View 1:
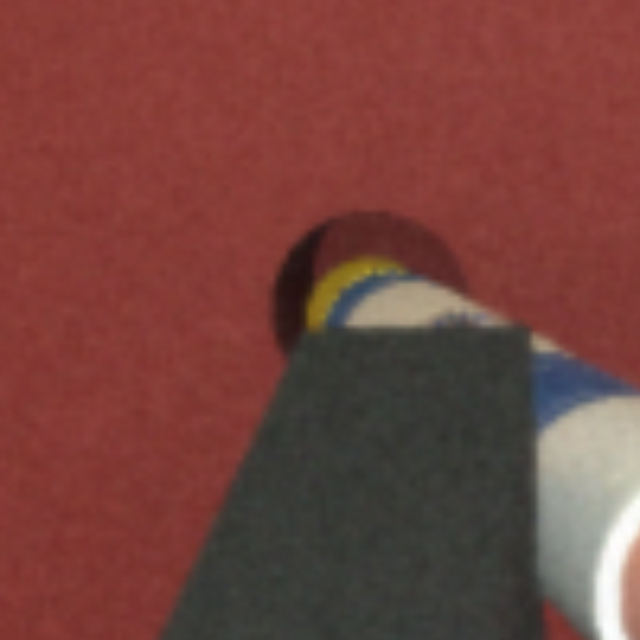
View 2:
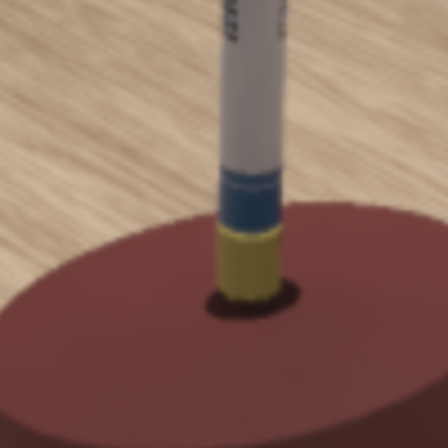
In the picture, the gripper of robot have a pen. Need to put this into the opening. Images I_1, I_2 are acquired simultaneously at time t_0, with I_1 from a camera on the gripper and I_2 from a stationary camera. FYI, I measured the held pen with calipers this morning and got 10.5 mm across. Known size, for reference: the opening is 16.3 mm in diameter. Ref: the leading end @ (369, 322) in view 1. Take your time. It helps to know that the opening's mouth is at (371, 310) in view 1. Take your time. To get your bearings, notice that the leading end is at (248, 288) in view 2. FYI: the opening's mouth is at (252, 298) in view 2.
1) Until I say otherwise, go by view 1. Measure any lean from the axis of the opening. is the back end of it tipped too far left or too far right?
right

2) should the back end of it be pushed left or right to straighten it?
left
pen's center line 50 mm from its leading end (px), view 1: (471, 398)
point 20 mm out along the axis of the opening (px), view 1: (349, 334)
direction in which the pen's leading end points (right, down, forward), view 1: [-0.28, -0.09, 0.96]
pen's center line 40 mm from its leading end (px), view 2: (253, 71)
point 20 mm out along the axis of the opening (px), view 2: (233, 188)
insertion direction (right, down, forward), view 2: [0.18, 0.92, 0.35]
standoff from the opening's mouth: 2 mm
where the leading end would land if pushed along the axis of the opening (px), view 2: (250, 300)
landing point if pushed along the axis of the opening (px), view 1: (372, 320)

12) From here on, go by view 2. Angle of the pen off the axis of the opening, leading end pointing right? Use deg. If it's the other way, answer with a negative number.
-10

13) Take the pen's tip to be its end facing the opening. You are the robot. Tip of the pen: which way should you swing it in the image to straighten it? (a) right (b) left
a
